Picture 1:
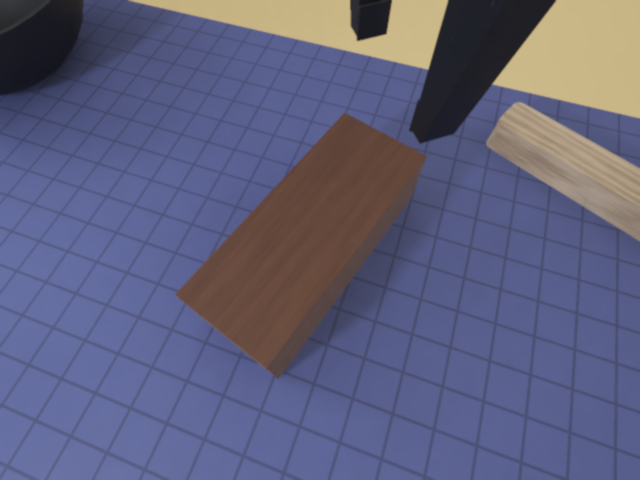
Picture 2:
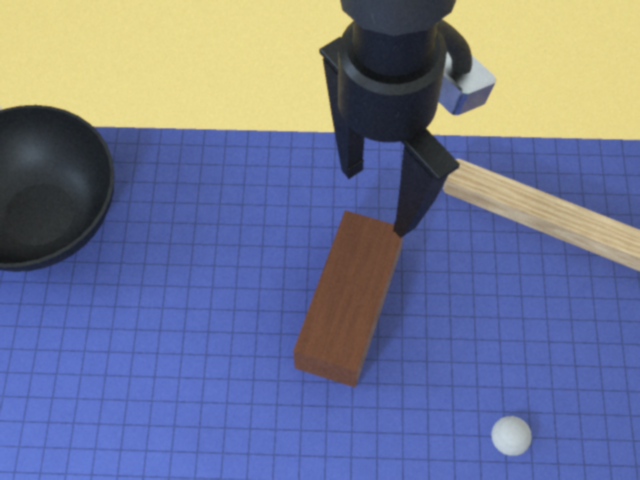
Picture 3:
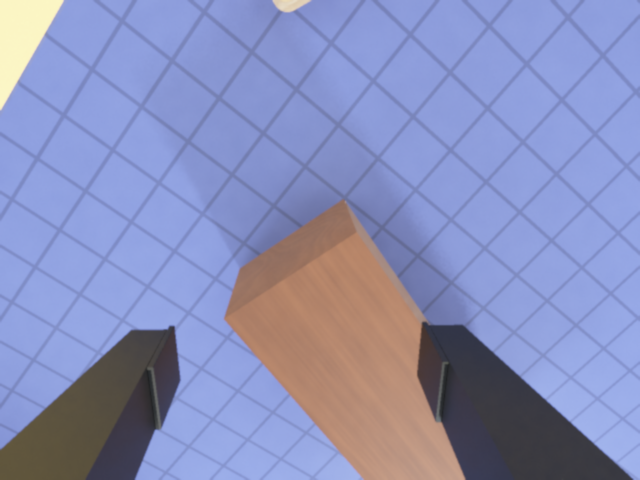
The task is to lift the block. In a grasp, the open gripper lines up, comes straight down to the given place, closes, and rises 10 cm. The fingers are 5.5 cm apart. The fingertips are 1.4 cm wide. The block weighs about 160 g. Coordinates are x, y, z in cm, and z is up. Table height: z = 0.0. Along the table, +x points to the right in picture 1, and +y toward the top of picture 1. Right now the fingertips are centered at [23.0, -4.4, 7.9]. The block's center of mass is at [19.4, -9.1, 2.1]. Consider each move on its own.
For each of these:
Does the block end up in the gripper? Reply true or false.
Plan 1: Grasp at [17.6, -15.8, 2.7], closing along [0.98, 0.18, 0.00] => false
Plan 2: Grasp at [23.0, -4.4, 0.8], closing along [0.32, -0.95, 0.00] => false
